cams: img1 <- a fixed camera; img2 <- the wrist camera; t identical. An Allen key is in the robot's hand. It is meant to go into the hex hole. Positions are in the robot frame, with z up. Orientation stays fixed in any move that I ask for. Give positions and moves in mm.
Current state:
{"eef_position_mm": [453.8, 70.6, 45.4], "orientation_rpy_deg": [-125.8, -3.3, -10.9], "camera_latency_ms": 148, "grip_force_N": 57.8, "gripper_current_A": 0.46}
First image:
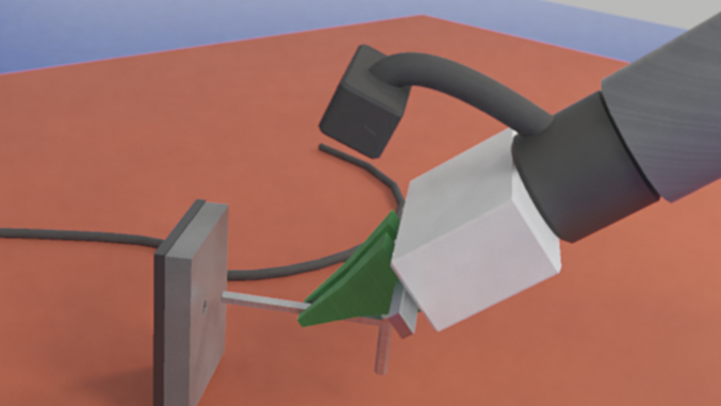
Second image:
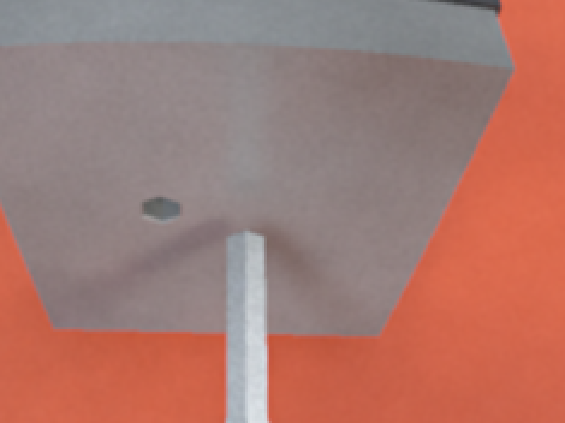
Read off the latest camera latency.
148 ms

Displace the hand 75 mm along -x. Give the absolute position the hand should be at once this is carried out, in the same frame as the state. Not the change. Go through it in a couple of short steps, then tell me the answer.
Now at [453.8, 70.6, 45.4]
Move by [-75.0, 0.0, 0.0]
x: 453.8 - 75.0 = 378.8
y: 70.6 + 0.0 = 70.6
z: 45.4 + 0.0 = 45.4
=> [378.8, 70.6, 45.4]
